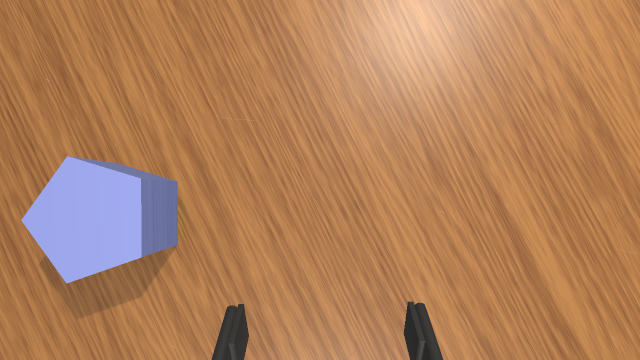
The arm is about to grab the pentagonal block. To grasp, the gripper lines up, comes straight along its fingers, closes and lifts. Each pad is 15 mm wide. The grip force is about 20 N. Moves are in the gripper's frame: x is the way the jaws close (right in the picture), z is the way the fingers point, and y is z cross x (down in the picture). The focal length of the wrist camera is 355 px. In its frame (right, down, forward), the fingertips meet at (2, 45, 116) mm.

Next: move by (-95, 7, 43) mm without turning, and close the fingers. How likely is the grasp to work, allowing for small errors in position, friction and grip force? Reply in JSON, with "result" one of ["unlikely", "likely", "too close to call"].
{"result": "likely"}
